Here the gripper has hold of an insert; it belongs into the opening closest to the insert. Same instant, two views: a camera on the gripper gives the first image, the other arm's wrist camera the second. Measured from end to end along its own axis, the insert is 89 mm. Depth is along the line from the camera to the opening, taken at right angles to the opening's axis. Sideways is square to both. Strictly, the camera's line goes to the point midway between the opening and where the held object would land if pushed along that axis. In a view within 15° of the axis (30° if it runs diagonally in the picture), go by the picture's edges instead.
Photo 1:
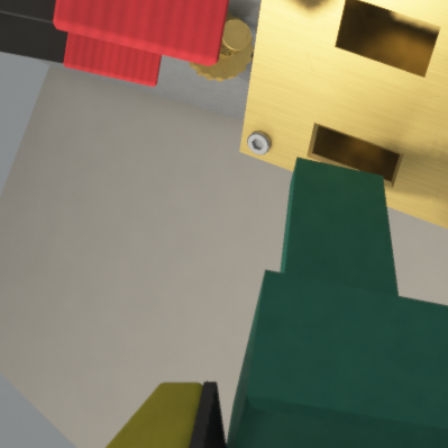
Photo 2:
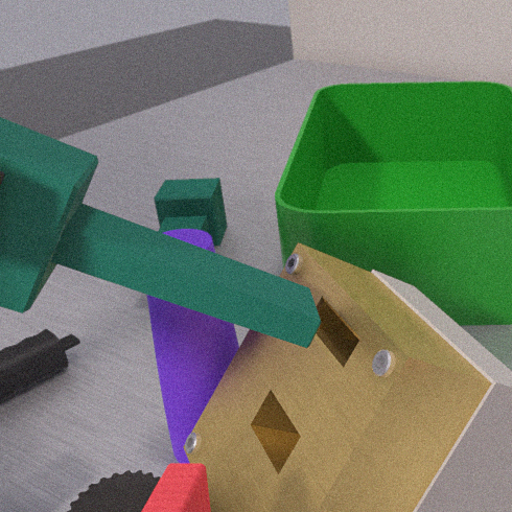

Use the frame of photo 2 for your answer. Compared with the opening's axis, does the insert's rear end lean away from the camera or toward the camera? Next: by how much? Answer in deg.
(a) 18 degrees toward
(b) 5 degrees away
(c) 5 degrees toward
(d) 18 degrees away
d

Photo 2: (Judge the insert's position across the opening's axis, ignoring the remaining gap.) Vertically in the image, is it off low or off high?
High

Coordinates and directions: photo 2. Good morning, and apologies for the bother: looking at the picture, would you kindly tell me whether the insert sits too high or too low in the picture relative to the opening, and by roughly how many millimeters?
Too high, by 2 mm

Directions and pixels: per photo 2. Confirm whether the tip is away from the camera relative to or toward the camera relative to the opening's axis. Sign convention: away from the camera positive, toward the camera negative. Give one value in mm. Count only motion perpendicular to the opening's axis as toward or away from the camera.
-2

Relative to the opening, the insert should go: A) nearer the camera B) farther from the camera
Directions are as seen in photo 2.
B

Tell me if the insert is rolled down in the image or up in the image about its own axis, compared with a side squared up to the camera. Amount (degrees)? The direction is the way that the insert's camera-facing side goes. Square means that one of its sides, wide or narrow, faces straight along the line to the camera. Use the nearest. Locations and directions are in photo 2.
20 degrees down

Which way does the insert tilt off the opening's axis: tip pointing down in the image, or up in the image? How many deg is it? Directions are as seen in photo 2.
1 degree down

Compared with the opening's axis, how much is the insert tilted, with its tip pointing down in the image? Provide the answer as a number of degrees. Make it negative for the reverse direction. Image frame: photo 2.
1

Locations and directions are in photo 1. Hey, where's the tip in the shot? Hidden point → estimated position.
(336, 179)

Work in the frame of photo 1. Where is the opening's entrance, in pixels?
(353, 155)

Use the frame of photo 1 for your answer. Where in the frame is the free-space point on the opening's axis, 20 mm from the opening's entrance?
(329, 192)

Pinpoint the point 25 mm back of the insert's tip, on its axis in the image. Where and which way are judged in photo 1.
(336, 234)

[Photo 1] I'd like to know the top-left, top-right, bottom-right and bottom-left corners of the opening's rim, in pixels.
(317, 126), (399, 156), (390, 183), (310, 154)

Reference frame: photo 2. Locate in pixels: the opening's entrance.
(330, 332)

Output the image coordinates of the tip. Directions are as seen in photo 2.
(310, 317)

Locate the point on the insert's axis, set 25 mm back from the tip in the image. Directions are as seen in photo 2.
(218, 284)

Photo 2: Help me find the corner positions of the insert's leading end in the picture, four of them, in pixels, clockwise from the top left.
(310, 291), (321, 322), (309, 345), (300, 312)

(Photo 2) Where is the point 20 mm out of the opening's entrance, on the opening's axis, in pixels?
(269, 313)

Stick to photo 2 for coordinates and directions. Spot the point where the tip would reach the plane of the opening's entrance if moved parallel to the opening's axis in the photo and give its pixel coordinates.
(337, 326)

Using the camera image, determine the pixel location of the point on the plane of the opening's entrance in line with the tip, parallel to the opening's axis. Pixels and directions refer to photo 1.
(347, 162)
